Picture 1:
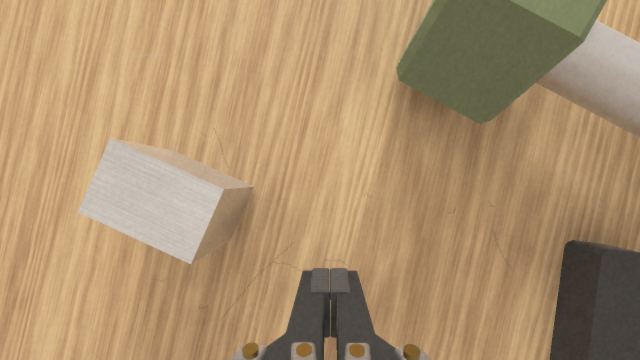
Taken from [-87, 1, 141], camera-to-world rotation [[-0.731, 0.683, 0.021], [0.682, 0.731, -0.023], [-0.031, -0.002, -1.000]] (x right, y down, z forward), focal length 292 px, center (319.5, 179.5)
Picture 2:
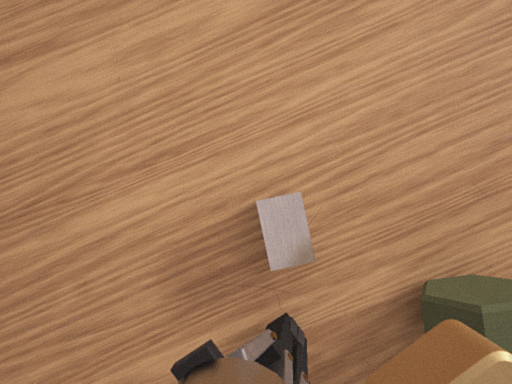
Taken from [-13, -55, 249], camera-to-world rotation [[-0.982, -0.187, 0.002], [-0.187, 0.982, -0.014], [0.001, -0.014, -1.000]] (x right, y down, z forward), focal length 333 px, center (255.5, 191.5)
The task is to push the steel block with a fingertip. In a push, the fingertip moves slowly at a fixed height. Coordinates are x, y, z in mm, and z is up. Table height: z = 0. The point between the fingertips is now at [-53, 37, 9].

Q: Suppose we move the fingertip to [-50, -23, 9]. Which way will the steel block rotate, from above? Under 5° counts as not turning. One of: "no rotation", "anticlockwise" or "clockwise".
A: anticlockwise

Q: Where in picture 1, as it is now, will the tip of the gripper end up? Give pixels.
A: [235, 198]
